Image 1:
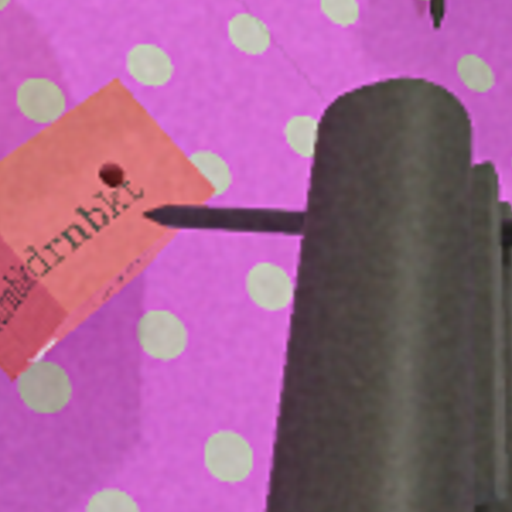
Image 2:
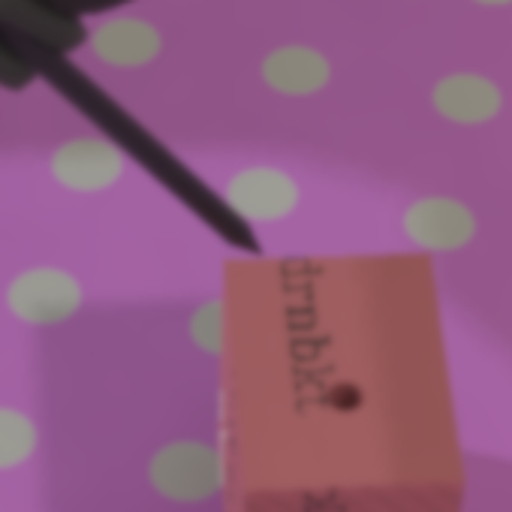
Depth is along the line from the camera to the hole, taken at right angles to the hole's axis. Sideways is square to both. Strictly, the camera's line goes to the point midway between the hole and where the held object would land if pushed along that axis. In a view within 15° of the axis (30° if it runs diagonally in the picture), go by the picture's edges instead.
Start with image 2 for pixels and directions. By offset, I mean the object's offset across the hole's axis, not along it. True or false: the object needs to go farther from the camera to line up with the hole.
False
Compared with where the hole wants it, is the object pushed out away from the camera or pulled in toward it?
Pushed out
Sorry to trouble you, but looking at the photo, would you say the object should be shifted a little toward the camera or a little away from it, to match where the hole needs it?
toward
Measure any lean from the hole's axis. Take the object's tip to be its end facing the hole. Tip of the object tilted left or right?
Right
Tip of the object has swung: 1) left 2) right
2
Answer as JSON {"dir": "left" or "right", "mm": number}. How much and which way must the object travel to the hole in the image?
{"dir": "right", "mm": 7.4}
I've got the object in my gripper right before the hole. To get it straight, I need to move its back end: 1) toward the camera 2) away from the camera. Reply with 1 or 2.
2
